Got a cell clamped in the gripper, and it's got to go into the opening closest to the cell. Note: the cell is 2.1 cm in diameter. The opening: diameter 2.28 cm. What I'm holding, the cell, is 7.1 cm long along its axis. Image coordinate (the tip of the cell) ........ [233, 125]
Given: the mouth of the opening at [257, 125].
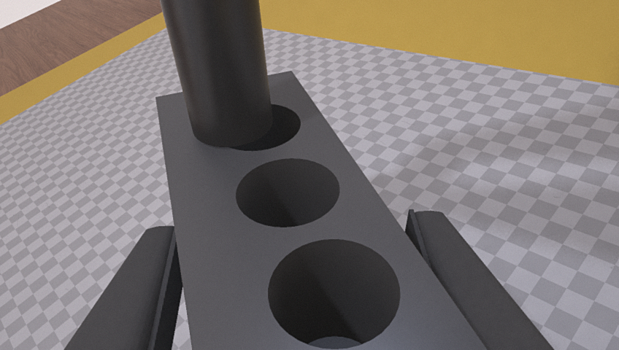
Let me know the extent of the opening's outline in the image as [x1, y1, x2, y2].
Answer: [214, 103, 300, 151]
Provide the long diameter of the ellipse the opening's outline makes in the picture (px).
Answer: 86 px
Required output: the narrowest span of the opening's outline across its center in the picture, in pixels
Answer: 46 px
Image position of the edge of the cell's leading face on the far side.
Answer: [230, 105]
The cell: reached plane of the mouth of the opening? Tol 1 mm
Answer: yes
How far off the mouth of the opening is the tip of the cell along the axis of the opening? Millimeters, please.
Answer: 0.6 mm
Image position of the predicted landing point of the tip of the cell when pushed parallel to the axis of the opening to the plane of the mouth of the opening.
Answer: [233, 126]
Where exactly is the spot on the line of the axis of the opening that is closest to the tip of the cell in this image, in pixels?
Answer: [257, 123]
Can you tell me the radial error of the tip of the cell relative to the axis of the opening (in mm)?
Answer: 6.4 mm
